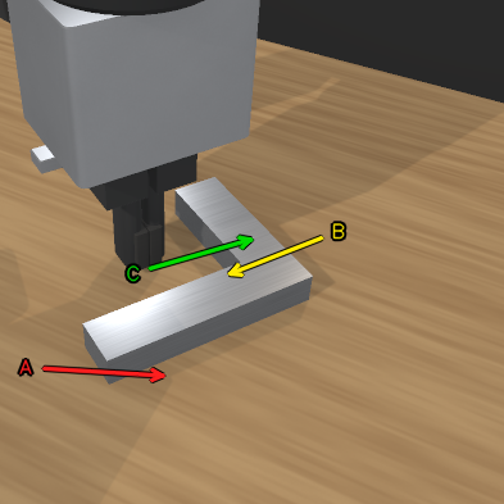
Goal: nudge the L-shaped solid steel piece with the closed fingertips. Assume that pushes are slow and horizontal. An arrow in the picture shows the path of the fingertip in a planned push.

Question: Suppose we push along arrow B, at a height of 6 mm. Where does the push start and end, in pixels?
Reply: From [321, 238] to [230, 273]

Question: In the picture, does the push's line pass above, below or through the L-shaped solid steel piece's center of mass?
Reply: Through it

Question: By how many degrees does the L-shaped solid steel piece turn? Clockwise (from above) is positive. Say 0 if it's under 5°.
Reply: 0
